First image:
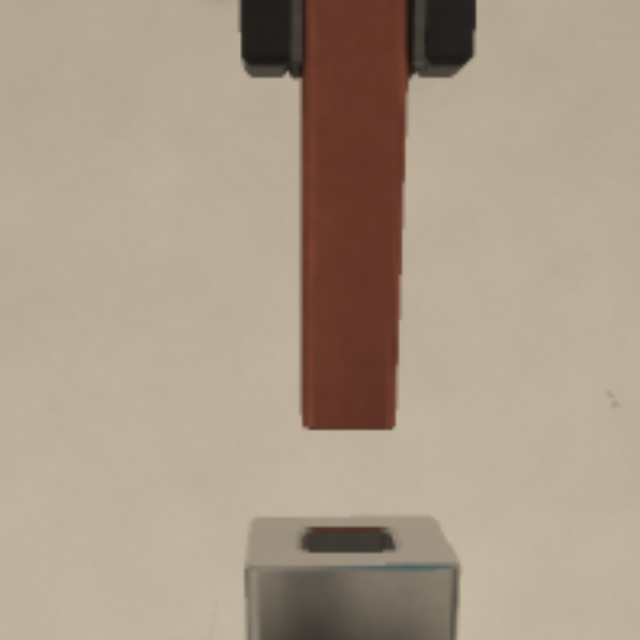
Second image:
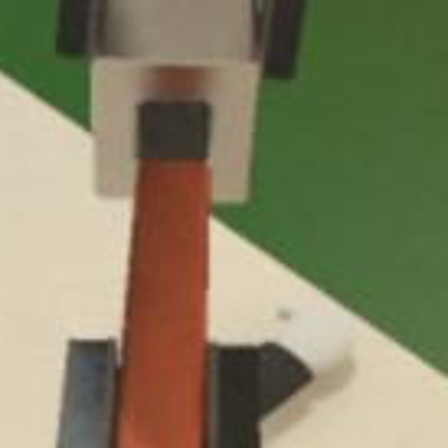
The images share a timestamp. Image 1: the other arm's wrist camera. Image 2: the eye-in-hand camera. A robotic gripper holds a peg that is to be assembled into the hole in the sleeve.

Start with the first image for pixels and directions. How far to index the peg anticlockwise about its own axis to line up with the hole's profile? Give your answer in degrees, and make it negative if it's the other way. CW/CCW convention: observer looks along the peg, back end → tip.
0.0
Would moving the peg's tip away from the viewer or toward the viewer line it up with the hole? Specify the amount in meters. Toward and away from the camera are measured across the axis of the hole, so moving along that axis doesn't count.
0.000 m
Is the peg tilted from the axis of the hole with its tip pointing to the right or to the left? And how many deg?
left, 0.6 deg
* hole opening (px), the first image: x=348, y=538
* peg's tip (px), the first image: x=347, y=422
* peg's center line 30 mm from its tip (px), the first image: x=353, y=58
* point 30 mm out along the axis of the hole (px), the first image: x=351, y=208
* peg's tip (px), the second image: x=172, y=191
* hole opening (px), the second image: x=173, y=136
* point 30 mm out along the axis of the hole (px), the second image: x=166, y=297
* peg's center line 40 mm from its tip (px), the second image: x=158, y=443
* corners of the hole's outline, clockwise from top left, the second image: x=136, y=102, x=212, y=104, x=208, y=168, x=135, y=166
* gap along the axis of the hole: 0.011 m
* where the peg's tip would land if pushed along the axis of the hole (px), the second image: x=174, y=135
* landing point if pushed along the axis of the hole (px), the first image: x=346, y=539
